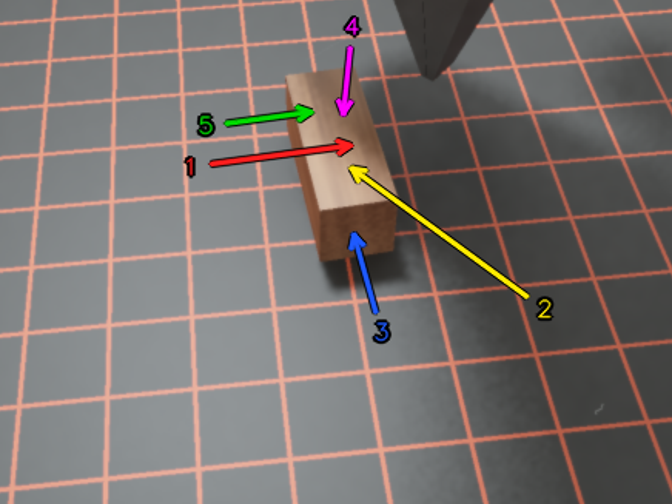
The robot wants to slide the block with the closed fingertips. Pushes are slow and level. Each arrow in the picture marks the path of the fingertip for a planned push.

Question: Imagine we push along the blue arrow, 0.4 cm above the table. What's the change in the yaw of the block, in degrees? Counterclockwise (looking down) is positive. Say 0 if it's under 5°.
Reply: 0
